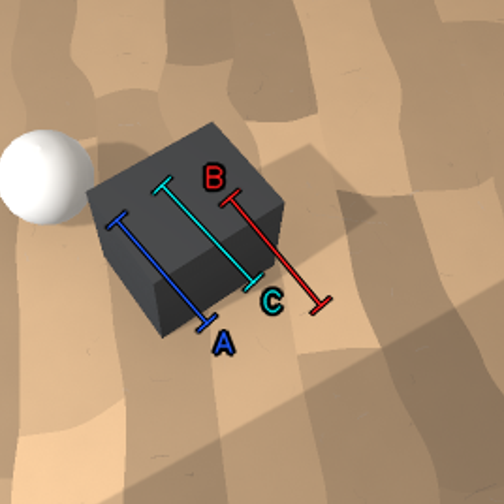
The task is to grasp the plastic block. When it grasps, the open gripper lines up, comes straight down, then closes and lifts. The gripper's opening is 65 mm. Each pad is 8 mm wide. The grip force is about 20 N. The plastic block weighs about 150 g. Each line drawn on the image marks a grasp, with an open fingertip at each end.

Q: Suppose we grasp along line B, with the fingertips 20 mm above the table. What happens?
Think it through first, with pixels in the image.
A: Open fingertips: (230, 197) and (320, 305)
Way in: a finger hits the plastic block at (236, 147).
Answer: A finger hits the plastic block on the way in.
